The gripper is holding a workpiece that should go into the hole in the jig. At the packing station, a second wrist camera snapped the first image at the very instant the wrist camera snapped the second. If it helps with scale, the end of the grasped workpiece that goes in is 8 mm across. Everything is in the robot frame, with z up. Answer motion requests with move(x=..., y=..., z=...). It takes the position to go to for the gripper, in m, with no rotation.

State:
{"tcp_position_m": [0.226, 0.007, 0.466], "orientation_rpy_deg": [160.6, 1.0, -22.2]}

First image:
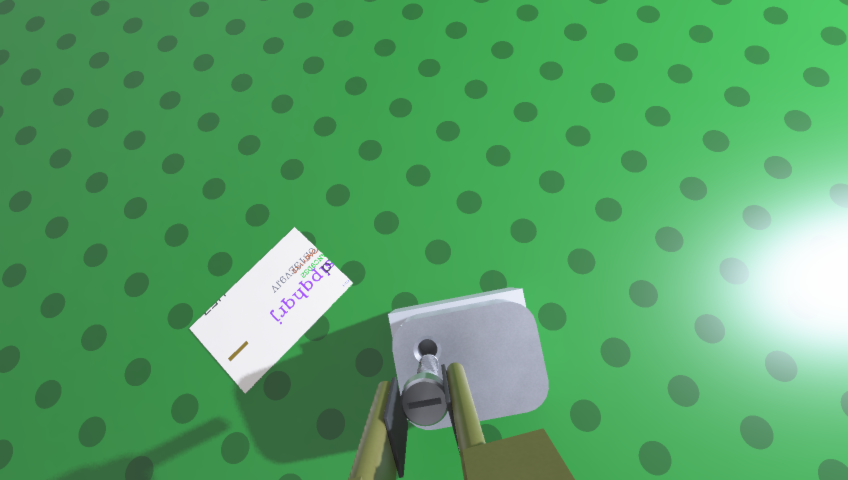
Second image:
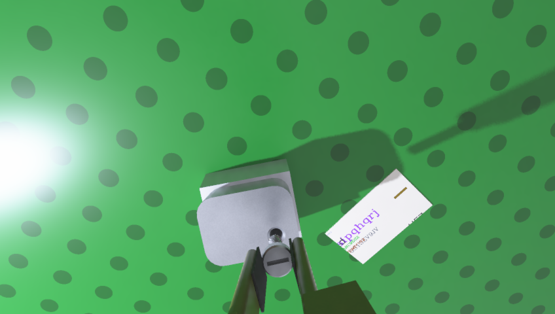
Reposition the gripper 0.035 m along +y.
move(x=0.226, y=0.042, z=0.466)
